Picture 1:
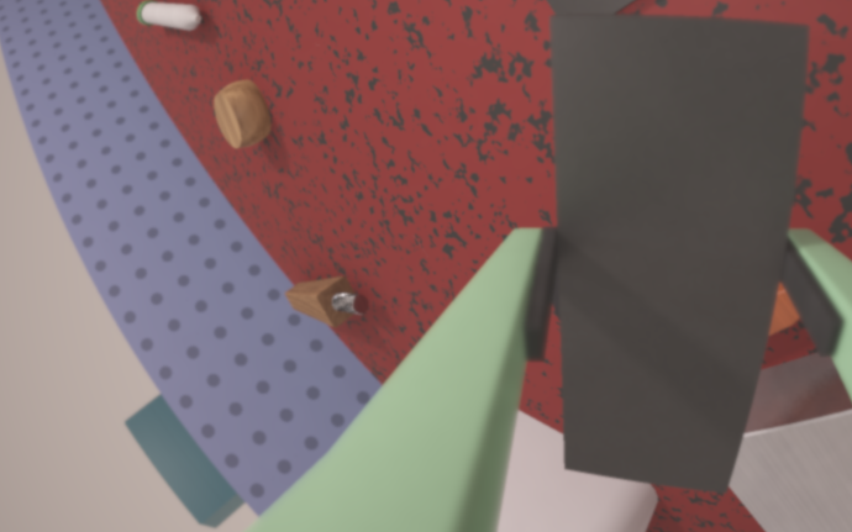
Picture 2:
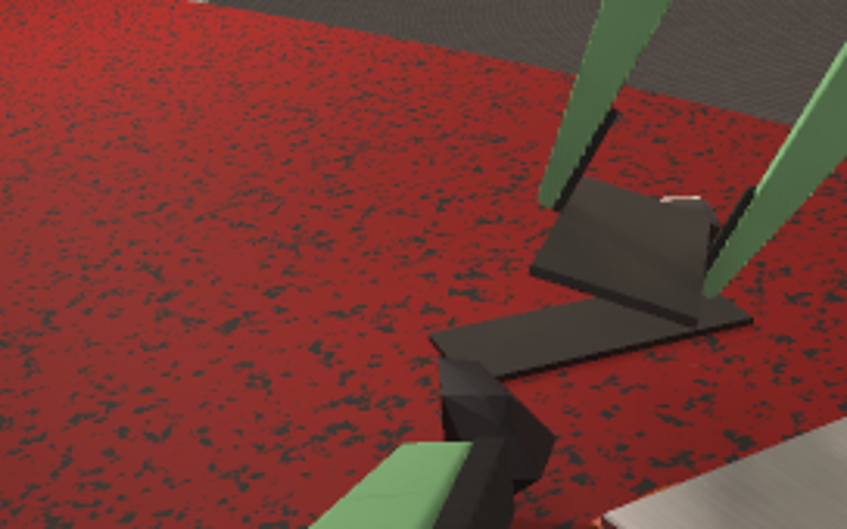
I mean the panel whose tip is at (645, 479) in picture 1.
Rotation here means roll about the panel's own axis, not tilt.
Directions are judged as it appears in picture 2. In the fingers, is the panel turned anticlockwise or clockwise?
anticlockwise
